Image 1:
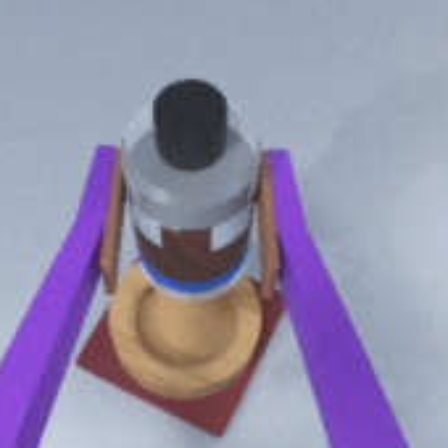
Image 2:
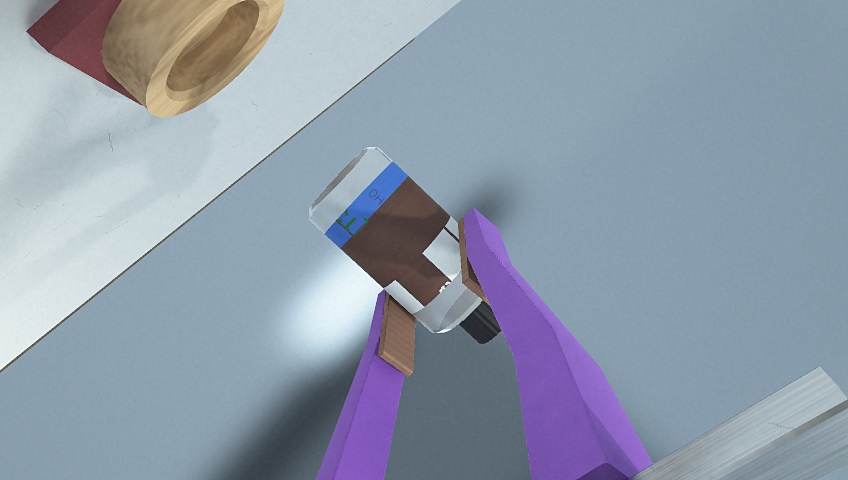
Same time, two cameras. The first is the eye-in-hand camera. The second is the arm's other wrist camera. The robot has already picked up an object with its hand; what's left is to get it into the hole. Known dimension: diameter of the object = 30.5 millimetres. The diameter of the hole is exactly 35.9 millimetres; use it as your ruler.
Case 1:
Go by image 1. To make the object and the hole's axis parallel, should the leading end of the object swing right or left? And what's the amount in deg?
left, 1.3°
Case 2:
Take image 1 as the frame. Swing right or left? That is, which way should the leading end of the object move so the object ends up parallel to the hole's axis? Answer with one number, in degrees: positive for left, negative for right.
1.3
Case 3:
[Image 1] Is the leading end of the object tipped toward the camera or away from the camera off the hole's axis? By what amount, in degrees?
toward, 0.8°
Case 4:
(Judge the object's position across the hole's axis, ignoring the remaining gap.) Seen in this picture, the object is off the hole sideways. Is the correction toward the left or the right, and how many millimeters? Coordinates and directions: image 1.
Toward the left, 2.2 mm
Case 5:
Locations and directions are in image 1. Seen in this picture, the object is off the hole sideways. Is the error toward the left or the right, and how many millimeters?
Toward the right, 2.2 mm
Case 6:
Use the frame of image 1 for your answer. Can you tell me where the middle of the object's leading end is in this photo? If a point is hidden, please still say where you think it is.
(193, 254)
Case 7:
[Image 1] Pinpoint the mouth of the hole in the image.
(185, 315)
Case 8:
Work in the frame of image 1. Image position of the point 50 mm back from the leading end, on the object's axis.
(191, 155)
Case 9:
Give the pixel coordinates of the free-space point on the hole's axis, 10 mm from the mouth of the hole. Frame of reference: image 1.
(185, 305)
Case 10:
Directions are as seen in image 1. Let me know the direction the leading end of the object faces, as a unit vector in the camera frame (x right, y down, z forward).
[0.02, 0.52, 0.85]
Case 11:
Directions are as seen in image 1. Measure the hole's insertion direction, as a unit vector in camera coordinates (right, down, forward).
[0.00, 0.51, 0.86]
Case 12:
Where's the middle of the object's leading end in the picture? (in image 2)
(338, 179)
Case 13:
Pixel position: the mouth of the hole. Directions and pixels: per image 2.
(219, 51)
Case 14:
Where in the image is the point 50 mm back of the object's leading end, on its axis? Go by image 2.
(456, 289)
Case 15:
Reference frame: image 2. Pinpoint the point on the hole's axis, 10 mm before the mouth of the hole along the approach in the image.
(244, 76)
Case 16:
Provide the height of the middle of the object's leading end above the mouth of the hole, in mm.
50.5 mm
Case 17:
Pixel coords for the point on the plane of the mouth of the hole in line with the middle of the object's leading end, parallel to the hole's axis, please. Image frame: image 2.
(215, 57)
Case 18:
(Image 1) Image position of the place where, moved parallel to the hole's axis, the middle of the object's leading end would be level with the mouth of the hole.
(191, 315)
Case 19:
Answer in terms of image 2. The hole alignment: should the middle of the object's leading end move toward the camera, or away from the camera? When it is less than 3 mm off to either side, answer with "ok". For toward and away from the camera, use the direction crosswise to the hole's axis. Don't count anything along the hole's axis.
ok
